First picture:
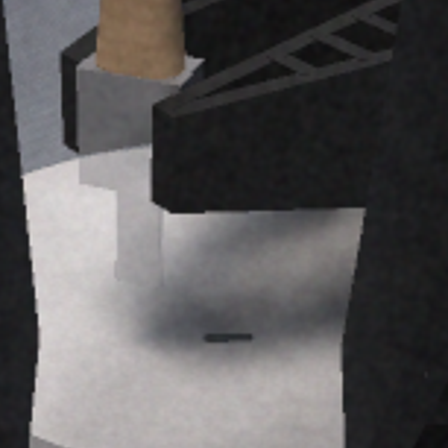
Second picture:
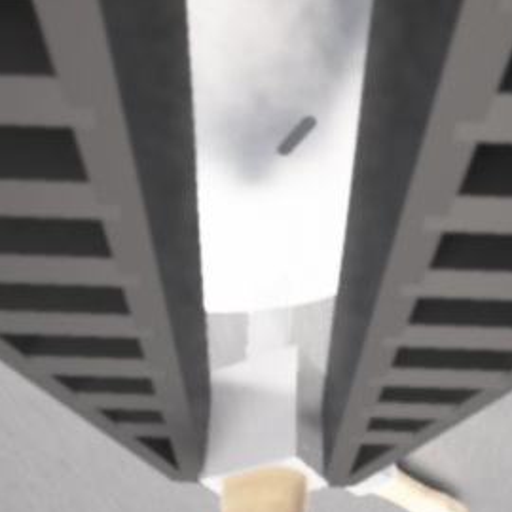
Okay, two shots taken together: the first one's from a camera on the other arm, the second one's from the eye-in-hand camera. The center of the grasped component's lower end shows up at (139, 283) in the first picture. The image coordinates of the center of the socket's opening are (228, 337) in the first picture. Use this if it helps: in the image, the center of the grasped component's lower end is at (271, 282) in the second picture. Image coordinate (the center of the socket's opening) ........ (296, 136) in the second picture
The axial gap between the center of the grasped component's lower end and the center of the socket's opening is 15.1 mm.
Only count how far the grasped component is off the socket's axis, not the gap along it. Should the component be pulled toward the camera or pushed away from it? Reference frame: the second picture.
pulled
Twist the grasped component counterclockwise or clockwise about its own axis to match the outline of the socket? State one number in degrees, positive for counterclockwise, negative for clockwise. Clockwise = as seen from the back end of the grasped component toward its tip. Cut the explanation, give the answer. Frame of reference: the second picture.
24
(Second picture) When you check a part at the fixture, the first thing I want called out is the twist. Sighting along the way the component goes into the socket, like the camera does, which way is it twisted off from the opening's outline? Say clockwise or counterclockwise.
clockwise
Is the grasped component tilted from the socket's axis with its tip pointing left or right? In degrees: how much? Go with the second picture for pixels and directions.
0°
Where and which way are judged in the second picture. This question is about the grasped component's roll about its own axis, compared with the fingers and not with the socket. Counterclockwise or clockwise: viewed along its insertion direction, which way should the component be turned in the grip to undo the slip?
It should be turned clockwise in the grip.
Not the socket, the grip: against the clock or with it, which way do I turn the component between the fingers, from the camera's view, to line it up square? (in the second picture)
with
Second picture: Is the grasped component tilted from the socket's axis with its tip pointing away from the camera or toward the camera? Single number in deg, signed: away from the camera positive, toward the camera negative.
0
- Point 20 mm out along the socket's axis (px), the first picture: (234, 231)
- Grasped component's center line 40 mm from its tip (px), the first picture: (140, 30)
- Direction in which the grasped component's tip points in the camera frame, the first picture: [-0.03, 0.80, 0.59]
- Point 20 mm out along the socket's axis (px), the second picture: (295, 233)
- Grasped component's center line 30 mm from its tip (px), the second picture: (265, 448)
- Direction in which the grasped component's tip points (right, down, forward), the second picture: [0.02, -0.86, 0.51]
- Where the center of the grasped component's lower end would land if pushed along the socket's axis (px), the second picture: (273, 214)
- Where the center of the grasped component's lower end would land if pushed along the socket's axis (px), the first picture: (138, 363)
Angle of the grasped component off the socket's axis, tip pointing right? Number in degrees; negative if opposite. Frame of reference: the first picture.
0
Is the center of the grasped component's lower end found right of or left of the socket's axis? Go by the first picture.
Left
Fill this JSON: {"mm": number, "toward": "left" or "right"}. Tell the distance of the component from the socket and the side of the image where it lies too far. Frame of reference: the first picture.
{"mm": 14, "toward": "left"}
